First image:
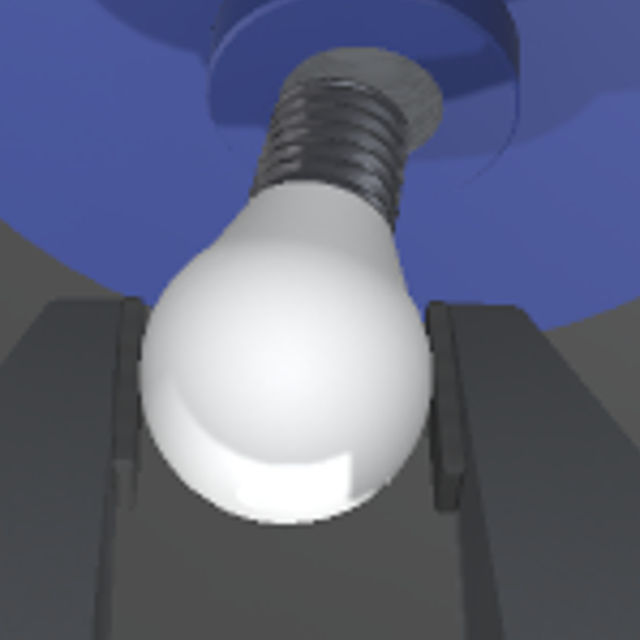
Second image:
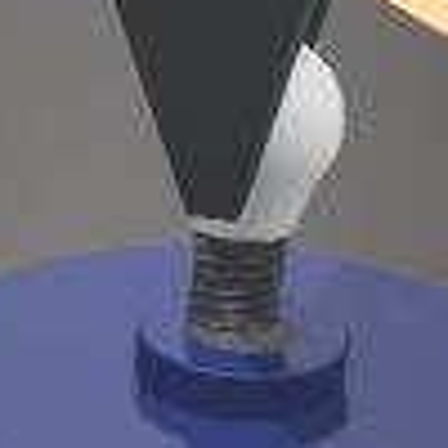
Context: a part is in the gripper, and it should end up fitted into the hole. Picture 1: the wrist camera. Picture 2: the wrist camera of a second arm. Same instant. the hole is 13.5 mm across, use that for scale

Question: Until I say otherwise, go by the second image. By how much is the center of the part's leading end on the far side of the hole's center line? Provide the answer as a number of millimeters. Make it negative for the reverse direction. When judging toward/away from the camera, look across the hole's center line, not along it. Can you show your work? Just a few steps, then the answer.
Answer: The second image: leading end at [231, 318], hole at [242, 330]
The first image: leading end at [341, 125], hole at [360, 106]
Let g be the gap along the axis, d the offset away from the second image's camera, and s the offset to the right in the second image
s ≈ -1.5 mm
In the second image it looks 1.4 mm out along the axis: 0.91 g + 0.41 d = 1.4
In the first image it looks -1.5 mm across the axis (right is positive): -0.99 d - 0.14 s = -1.5
Solving: g = 0.8 mm, d = 1.7 mm
Answer: 1.7
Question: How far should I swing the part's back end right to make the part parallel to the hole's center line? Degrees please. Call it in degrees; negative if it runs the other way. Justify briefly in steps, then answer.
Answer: Leading end at [231, 318]
10 mm back along its center line: [240, 242]
If it were straight, that would be at [239, 244]
The difference has a component of 0.9 px right
At about 8.26 px/mm, that's 0.9 / 8.26 = 0.1 mm
Its back end leans asin(0.1 / 10) = 1° that way, so its leading end points left
Answer: -1
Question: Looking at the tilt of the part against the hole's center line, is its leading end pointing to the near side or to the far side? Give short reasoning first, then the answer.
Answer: If it were straight, the part would be seen about 66° from end-on
It's seen about 72° from end-on
Its back end leans 72 - 66 = 6° to the far side, so its leading end points to the near side
Answer: near side
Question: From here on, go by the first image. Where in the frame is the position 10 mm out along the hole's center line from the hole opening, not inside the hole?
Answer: [354, 196]
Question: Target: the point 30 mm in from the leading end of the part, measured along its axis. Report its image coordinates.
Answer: [273, 425]
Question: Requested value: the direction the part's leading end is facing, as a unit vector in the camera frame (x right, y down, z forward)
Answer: [0.21, -0.69, 0.69]
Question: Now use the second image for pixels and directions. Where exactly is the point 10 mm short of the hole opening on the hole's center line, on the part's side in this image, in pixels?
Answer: [250, 256]
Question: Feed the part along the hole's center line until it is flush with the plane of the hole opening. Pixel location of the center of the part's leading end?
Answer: [231, 323]
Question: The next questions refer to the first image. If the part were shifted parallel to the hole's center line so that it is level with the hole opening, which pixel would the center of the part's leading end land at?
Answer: [342, 119]
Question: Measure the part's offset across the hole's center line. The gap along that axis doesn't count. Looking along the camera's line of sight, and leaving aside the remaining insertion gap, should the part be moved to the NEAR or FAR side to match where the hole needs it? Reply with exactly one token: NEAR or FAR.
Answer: NEAR
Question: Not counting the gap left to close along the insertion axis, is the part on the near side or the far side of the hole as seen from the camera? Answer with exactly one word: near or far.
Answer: far
